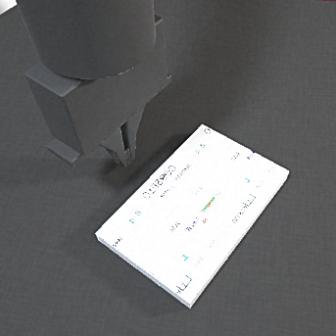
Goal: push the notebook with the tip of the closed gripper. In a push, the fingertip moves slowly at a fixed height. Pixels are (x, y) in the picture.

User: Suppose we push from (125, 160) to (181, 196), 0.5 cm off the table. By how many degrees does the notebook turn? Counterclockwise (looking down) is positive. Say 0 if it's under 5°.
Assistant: 0

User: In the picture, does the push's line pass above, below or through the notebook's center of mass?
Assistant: Through it

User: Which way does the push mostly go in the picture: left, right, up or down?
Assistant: right
